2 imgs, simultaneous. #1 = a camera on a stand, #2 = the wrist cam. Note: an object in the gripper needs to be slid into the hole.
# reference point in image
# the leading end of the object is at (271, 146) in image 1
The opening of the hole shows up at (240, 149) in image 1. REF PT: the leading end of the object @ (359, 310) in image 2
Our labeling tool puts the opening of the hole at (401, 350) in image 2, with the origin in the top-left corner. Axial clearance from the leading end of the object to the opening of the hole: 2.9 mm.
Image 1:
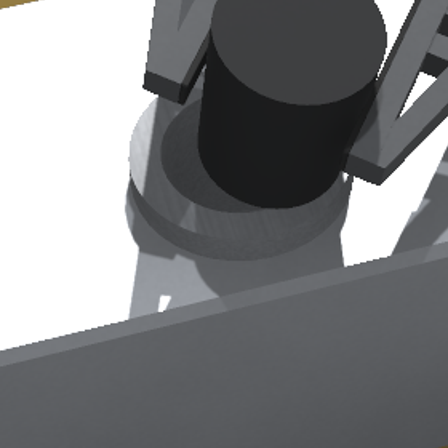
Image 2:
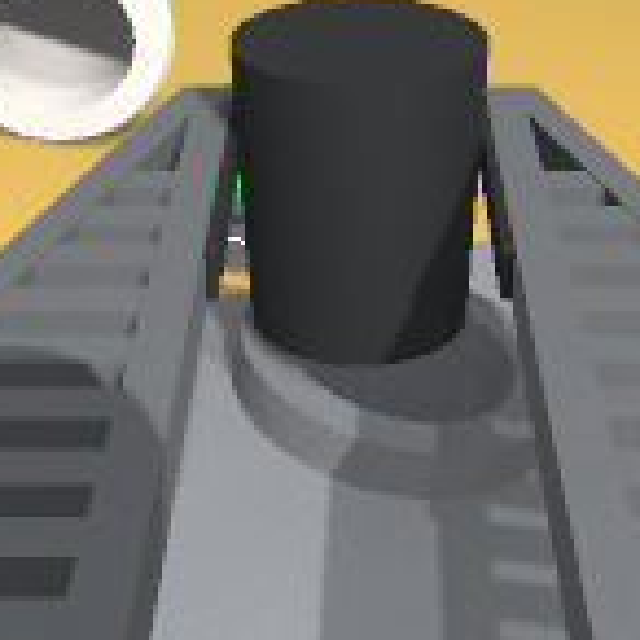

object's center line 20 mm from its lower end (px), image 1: (294, 51)
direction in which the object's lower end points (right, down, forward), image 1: [-0.15, 0.56, 0.81]
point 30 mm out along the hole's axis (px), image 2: (482, 24)
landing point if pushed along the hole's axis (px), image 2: (352, 339)
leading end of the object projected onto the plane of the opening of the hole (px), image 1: (271, 161)

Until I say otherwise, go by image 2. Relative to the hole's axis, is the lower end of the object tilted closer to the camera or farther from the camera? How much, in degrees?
closer, 0.8 degrees

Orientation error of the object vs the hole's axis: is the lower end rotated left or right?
right

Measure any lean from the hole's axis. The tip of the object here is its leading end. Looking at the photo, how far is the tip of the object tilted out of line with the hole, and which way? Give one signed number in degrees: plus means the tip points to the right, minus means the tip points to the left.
11.7°

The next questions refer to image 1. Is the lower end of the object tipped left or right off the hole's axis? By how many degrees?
left, 9.5 degrees

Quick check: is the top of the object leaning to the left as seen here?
No.

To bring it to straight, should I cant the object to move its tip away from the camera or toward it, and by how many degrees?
Tip toward the camera, 7.0°

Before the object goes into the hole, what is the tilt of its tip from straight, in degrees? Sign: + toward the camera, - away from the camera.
-7.0°
